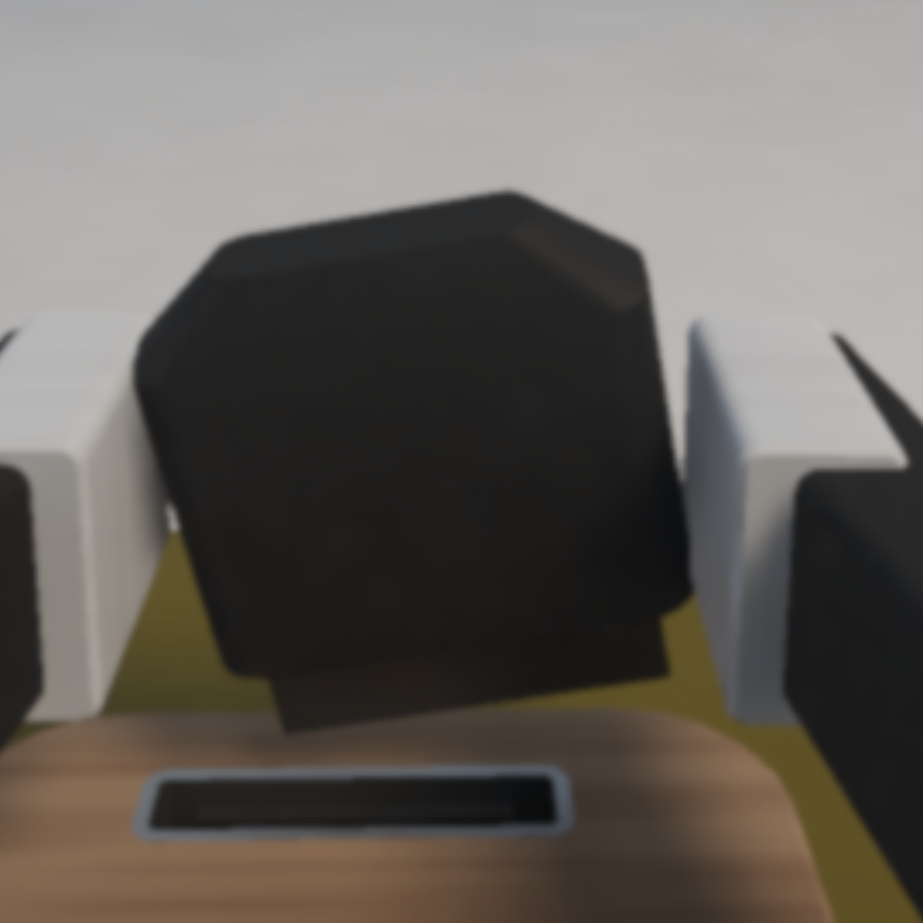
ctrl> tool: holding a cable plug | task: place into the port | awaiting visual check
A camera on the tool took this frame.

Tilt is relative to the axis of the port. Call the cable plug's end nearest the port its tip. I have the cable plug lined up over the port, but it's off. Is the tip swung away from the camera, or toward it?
Away from the camera.
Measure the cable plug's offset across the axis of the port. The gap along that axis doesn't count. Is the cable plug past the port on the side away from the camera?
Yes
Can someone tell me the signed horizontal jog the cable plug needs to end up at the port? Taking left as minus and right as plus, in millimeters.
-9.2 mm
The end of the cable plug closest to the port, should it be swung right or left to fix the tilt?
It should be swung left.
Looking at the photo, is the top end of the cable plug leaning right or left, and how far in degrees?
Left, 11°
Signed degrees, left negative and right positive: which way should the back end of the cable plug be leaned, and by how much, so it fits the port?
+11°
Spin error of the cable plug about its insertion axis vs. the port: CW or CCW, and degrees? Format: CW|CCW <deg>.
CW 2
